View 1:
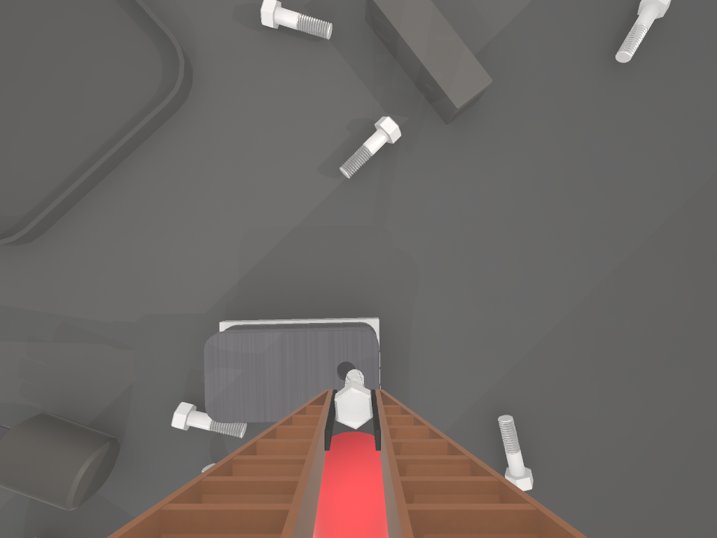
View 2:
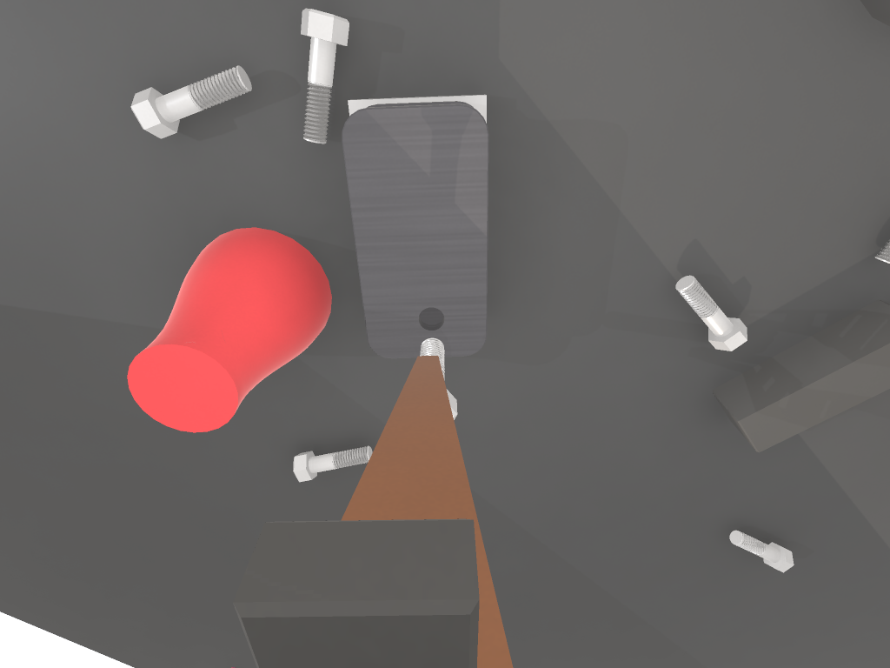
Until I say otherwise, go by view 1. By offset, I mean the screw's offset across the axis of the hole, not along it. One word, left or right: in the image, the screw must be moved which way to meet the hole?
left

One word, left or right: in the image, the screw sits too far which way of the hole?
right

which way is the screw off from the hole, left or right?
right

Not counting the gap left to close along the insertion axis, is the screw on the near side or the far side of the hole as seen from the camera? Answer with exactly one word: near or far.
near

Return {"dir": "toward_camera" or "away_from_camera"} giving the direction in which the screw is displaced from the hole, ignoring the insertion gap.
{"dir": "toward_camera"}

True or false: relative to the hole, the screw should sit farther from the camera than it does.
True
